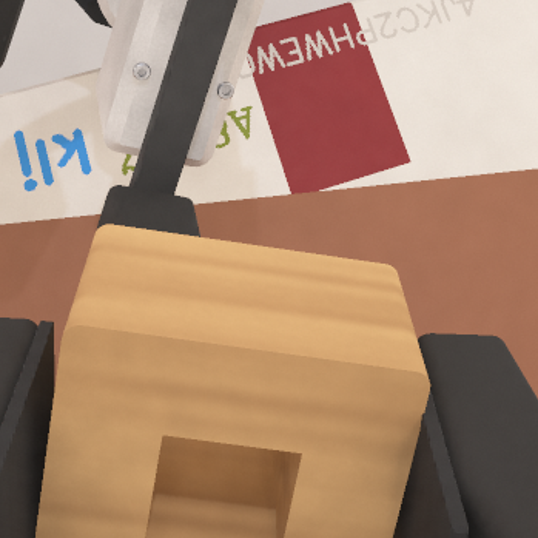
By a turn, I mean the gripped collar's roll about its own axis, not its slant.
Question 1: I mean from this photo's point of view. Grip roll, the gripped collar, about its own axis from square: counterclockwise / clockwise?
clockwise
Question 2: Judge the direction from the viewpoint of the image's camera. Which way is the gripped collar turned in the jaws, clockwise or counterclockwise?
clockwise
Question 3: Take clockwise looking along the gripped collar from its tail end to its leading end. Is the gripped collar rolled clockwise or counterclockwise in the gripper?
clockwise
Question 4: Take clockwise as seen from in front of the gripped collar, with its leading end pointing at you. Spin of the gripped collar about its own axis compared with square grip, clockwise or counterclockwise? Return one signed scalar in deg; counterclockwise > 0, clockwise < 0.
7
